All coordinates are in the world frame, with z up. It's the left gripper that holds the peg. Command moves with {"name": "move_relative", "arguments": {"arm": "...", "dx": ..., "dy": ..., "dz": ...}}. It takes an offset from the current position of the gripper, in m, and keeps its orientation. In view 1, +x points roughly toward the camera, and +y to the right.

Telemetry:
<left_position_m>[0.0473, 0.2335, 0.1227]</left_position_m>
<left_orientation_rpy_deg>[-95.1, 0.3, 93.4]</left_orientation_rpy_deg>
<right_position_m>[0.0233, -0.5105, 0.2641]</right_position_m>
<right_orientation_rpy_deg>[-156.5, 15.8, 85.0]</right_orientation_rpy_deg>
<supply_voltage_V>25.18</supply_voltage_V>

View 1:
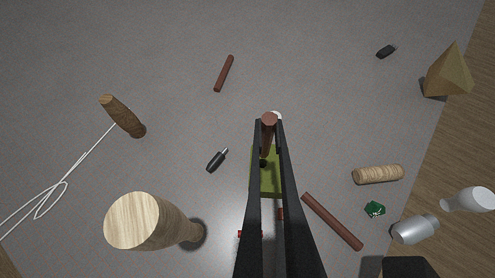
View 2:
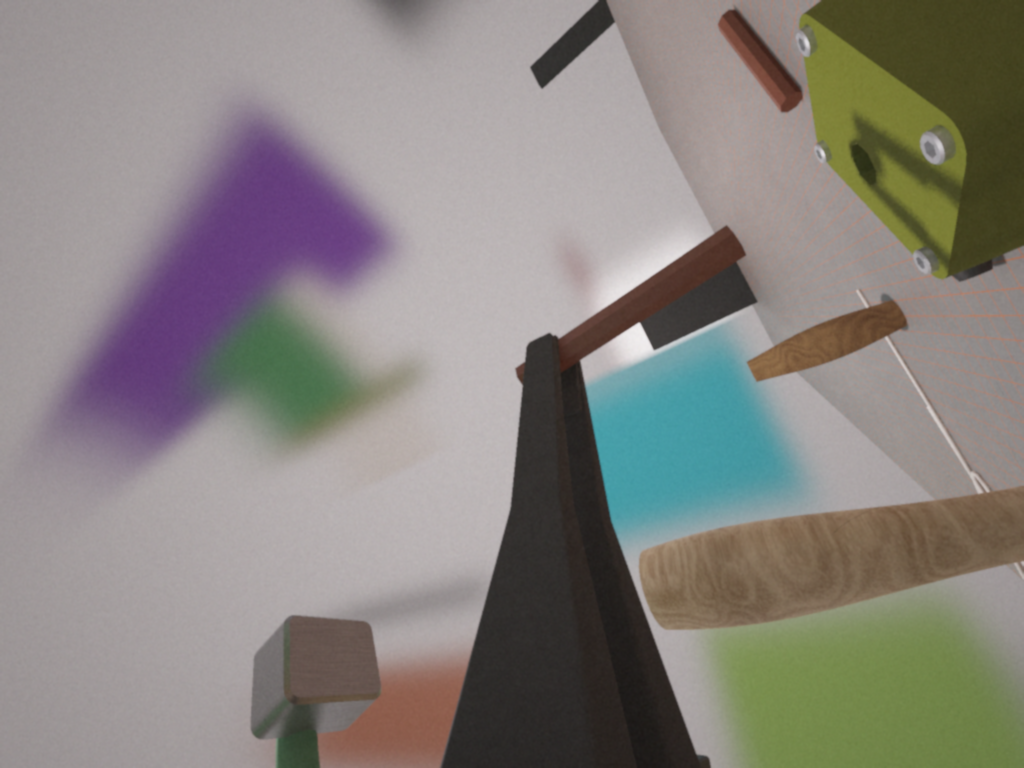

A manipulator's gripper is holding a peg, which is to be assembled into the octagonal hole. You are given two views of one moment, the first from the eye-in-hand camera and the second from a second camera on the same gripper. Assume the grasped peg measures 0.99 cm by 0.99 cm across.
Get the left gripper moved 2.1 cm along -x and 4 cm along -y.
{"name": "move_relative", "arguments": {"arm": "left", "dx": -0.0210, "dy": -0.0400, "dz": 0.0000}}
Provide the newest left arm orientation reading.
[-95.1, 0.3, 93.4]
